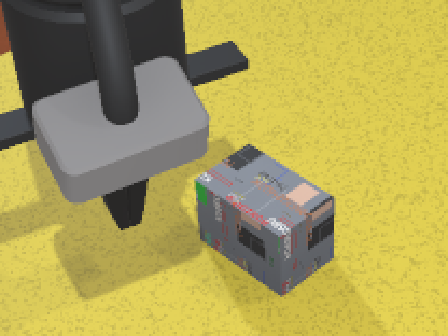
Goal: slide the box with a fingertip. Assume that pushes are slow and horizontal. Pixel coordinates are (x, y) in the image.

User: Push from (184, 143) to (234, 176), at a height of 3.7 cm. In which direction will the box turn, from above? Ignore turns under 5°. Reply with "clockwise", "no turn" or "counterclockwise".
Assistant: no turn
